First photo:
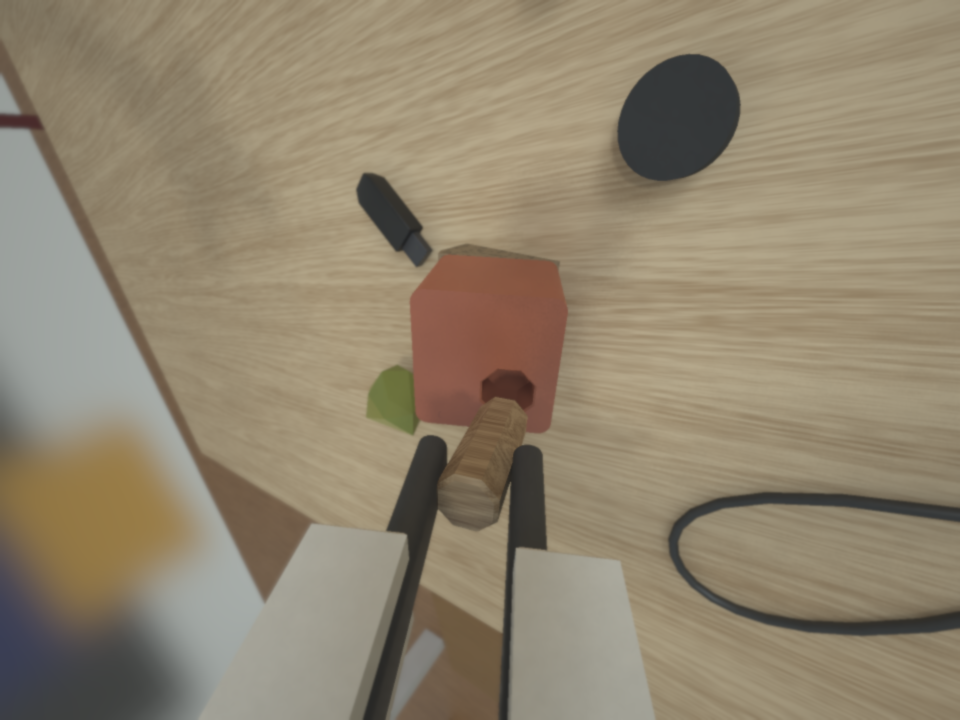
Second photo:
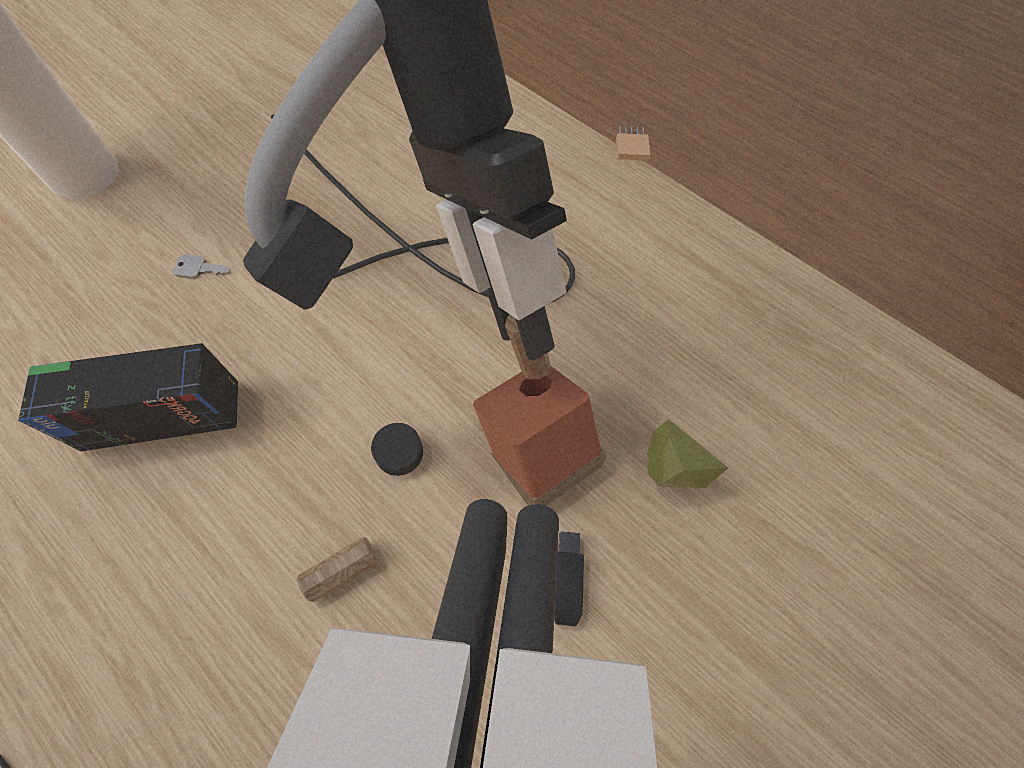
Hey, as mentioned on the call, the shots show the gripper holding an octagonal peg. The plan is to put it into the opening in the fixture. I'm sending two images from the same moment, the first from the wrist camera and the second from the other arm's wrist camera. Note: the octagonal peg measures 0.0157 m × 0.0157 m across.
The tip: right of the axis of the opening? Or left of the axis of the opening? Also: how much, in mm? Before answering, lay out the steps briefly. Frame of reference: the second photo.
Tip at (536, 369), opening at (535, 384)
Gap along the axis ≈ 9.9 mm
Pushed straight in, it lands at (540, 382)
Its miss has a component of 5.5 px right
Scale that way ≈ 1.73 px/mm
Offset = 5.5 / 1.73 = 3.2 mm
Final answer: right, 3.2 mm

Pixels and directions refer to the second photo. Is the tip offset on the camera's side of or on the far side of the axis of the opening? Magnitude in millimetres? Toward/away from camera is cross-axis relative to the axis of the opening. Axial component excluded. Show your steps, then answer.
The second photo: tip at (536, 369), opening at (535, 384)
The first photo: tip at (503, 418), opening at (507, 393)
Let g be the gap along the axis, d the offset away from the second photo's camera, and s the offset to the right in the second photo
s ≈ 3.2 mm
In the second photo it looks 8.1 mm out along the axis: 0.77 g + 0.64 d = 8.1
In the first photo it looks -0.6 mm across the axis (right is positive): 0.92 d - 0.4 s = -0.6
Solving: g = 9.9 mm, d = 0.7 mm
Final answer: far side, 0.7 mm

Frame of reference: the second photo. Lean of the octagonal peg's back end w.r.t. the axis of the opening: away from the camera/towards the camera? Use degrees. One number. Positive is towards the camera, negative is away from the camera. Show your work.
If it were straight, the octagonal peg would be seen about 52° from end-on
It's seen about 41° from end-on
Its back end leans 52 - 41 = 11° towards the camera, so its tip points away from the camera
Final answer: 11
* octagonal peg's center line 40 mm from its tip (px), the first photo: (466, 502)
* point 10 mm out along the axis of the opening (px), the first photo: (506, 410)
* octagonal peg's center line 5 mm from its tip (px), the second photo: (534, 363)
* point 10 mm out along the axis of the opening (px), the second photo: (531, 371)
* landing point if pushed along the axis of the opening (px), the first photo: (505, 401)

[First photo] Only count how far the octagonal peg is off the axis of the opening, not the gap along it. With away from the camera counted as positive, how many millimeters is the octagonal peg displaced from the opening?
3.2 mm

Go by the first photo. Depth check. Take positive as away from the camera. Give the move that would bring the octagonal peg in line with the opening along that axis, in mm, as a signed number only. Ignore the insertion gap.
-3.2
